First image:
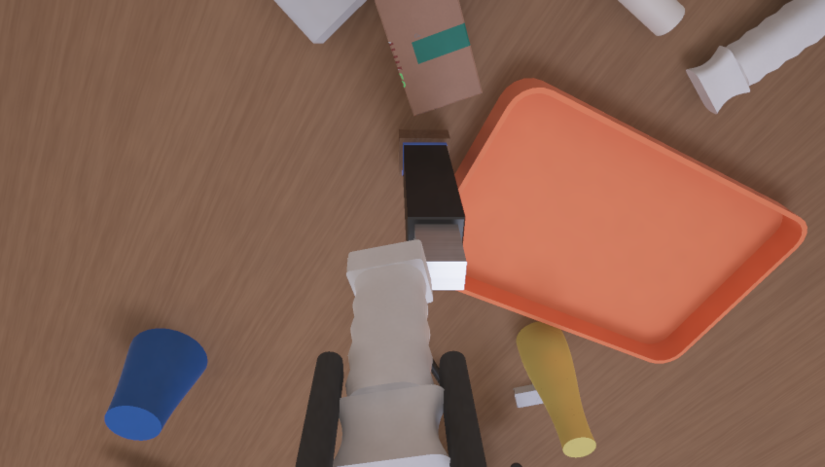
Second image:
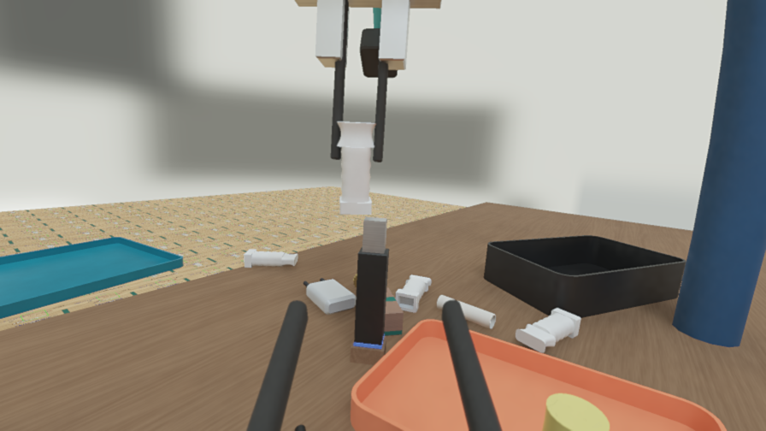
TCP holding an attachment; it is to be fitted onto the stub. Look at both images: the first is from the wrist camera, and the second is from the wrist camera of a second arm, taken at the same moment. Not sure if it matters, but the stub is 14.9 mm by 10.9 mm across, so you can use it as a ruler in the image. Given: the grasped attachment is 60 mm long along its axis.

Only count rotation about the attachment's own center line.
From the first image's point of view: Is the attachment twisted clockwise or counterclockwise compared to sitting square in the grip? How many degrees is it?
Counterclockwise, 14°
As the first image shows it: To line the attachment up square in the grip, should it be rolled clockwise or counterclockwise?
Clockwise
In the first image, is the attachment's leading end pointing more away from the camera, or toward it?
Away
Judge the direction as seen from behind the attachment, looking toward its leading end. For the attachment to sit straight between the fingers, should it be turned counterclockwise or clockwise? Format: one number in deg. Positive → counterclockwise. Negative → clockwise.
-14
